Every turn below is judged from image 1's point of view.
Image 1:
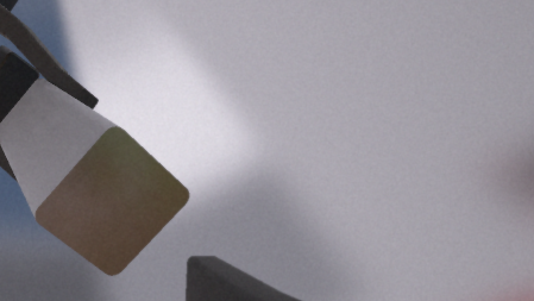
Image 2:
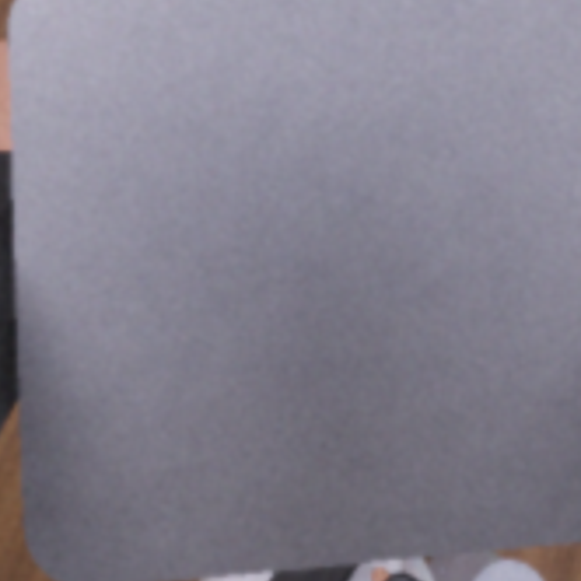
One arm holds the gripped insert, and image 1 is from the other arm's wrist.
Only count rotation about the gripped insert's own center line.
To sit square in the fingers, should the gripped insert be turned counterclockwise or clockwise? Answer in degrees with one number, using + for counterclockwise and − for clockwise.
5
